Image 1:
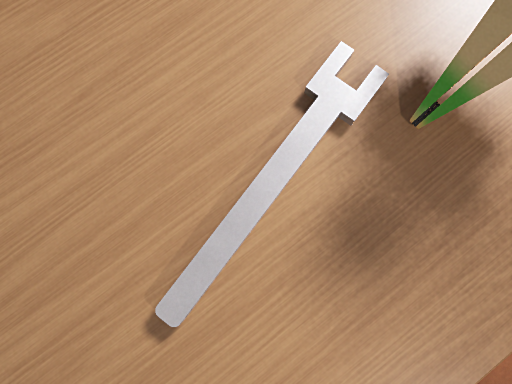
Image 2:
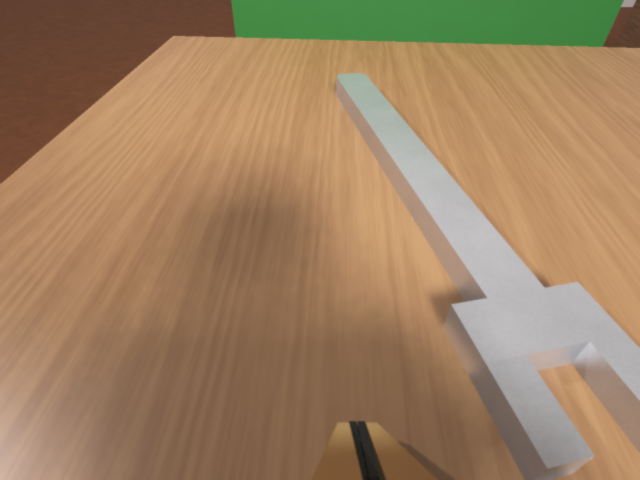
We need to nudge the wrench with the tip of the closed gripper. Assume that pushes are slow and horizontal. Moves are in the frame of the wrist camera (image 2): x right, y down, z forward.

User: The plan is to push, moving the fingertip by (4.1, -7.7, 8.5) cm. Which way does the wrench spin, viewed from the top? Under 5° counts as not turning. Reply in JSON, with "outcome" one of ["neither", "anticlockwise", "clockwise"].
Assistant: {"outcome": "neither"}

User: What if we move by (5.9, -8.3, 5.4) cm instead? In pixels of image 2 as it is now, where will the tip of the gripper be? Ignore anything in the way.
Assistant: (496, 148)

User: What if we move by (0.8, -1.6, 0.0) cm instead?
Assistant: (387, 370)

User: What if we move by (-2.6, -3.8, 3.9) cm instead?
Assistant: (271, 269)
